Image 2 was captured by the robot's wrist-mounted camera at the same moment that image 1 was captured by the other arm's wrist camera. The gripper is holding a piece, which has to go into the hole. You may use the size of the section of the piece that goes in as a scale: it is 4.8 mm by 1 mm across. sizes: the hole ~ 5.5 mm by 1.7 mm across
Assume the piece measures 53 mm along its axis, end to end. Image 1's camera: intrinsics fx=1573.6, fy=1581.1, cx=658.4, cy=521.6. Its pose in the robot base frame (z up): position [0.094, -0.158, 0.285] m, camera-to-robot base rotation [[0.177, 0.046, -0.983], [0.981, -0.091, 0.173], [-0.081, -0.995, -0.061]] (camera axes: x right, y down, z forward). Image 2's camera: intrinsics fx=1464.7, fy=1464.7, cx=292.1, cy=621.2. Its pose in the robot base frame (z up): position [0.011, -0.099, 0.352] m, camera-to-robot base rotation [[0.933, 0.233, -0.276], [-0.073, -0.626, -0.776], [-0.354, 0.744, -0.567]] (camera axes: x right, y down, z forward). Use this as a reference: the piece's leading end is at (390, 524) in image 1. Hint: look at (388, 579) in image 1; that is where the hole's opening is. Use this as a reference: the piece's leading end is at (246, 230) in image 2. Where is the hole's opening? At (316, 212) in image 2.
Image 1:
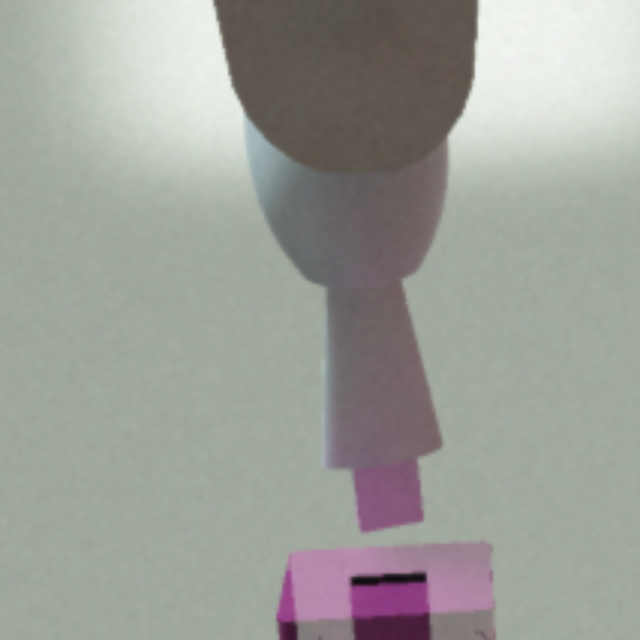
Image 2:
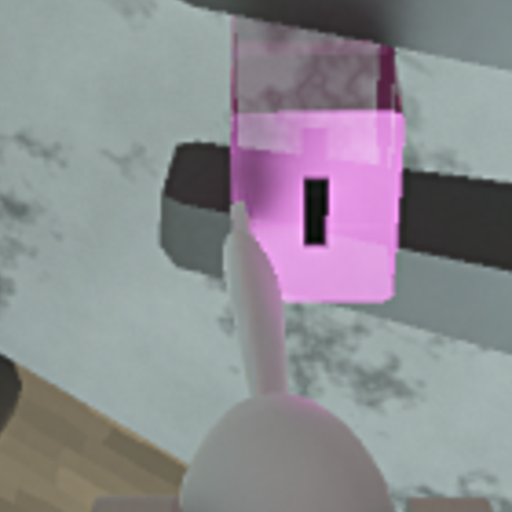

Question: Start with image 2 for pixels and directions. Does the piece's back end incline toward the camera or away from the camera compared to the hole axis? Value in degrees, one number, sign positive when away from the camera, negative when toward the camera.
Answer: 1.3
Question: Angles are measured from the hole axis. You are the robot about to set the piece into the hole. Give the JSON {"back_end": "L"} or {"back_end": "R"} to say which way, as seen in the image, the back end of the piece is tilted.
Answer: {"back_end": "R"}
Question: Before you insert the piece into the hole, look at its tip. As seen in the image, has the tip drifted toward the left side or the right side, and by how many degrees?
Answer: The left side, 4.7 degrees
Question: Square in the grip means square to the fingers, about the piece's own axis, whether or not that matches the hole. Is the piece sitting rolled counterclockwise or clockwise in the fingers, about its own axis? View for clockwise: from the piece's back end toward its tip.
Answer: Counterclockwise
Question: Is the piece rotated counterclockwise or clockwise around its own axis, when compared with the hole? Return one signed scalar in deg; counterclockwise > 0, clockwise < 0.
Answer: 14.4
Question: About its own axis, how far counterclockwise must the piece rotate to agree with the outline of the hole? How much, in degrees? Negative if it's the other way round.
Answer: -14.4
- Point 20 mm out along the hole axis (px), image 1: (366, 310)
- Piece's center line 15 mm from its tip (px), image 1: (369, 336)
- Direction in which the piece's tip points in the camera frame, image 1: [0.01, 0.87, 0.50]
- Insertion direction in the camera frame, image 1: [0.00, 0.91, 0.42]
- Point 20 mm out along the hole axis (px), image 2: (326, 416)
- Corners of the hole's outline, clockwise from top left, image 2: (304, 177), (329, 177), (327, 246), (303, 246)
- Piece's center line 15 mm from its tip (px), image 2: (267, 385)
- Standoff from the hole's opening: 2.1 mm
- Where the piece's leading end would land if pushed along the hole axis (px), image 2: (246, 210)
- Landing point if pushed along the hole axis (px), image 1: (392, 550)
